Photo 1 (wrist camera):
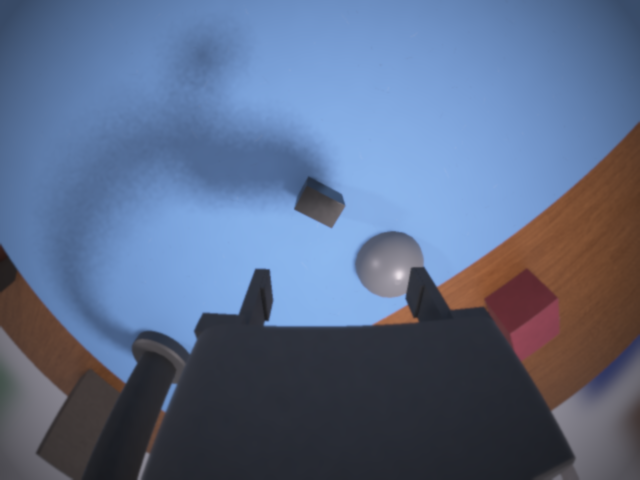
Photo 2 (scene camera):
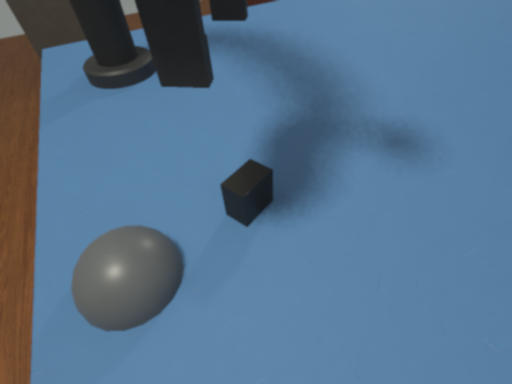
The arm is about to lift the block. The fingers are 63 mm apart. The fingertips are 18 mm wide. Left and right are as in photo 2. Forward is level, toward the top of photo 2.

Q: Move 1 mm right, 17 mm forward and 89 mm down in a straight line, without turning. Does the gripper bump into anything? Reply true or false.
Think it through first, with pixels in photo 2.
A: Path of the gripper's tip: (212, 45) to (236, 168)
Height above the table: 122 mm to 32 mm
Nothing is in the way.
Answer: false
